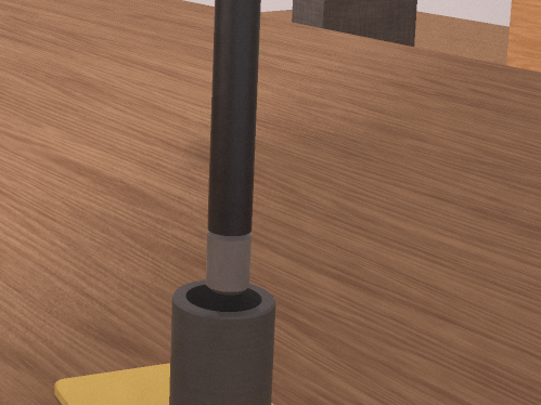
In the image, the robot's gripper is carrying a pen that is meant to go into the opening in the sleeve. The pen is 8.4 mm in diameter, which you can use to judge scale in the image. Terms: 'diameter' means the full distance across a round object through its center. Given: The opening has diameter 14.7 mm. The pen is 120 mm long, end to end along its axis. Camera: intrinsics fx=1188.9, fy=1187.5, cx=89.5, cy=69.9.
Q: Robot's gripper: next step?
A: It's lined up and straight, so slide it straight in.
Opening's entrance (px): [223, 297]
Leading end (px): [227, 288]
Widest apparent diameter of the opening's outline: 76 px
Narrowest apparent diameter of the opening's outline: 28 px
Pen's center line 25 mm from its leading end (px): [231, 162]
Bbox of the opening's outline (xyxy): [185, 283, 261, 311]
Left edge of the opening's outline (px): [185, 295]
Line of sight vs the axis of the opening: 69°
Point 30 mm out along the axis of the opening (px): [229, 146]
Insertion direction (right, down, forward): [-0.01, 0.98, 0.19]
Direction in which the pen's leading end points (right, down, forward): [-0.01, 0.98, 0.19]
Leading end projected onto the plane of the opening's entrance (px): [226, 300]
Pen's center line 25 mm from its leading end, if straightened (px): [231, 162]
